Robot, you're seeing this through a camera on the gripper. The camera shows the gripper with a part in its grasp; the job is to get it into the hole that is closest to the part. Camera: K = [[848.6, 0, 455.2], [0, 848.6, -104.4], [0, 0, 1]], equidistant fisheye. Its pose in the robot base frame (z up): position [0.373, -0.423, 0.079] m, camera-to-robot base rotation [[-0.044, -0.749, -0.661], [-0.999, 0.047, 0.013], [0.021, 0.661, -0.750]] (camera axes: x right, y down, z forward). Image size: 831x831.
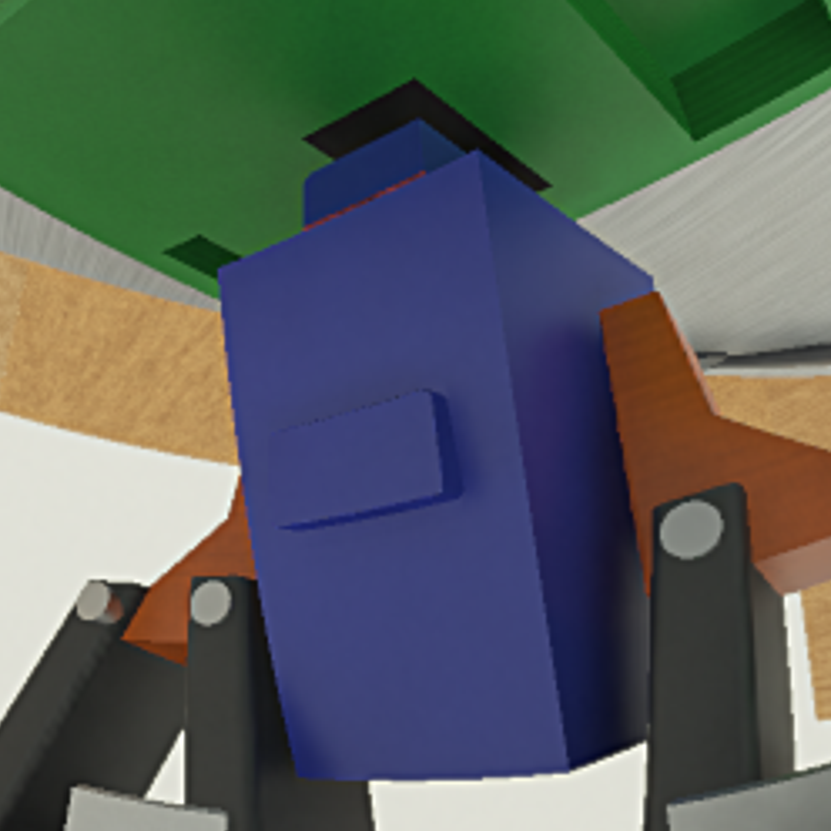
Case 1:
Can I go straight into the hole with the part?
Yes. It's lined up and straight, so push it straight in.
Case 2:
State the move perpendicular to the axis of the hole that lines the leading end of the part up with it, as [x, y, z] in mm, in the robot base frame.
[-0.1, -0.1, 0.0]
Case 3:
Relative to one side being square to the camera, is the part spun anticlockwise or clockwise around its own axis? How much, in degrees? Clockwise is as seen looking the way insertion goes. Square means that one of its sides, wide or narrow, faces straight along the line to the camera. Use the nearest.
Anticlockwise, 31.7 deg
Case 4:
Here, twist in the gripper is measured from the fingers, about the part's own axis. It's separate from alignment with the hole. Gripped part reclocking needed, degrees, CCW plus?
-9.3°
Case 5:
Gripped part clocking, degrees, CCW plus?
+9.3°
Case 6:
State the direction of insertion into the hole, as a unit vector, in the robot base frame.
[-0.06, 0.10, -0.99]
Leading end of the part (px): x=438, y=197
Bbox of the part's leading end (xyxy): [310, 118, 551, 258]
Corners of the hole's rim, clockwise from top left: x=300, y=138, x=415, y=77, x=553, y=185, x=450, y=232
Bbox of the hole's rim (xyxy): [300, 77, 553, 232]
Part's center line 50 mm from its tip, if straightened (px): x=502, y=639
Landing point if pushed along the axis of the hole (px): x=434, y=165
